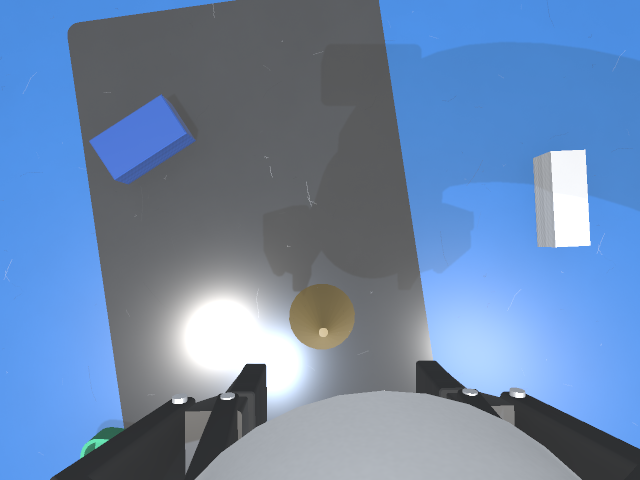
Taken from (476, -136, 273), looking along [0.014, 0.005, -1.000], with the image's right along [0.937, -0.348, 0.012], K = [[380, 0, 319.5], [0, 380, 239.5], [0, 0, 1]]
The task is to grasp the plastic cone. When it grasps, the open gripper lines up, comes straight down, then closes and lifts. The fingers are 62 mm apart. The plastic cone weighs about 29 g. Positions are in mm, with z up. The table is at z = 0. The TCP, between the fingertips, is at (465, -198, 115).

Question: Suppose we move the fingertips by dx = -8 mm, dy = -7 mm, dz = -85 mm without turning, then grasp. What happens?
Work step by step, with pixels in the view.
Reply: Open fingertips: (276, 355) and (373, 353)
Their height above the table: 30 mm
Way in: clear.
The fingers overlap it by 7 mm from their tips.
They meet a corner or a slope.
That's too steep for friction to hold.
Answer: It slips out as the fingers close.

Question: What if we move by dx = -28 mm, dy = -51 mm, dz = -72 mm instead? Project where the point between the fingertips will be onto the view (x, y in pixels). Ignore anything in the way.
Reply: (319, 439)

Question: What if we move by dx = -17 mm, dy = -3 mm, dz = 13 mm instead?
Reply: (304, 427)
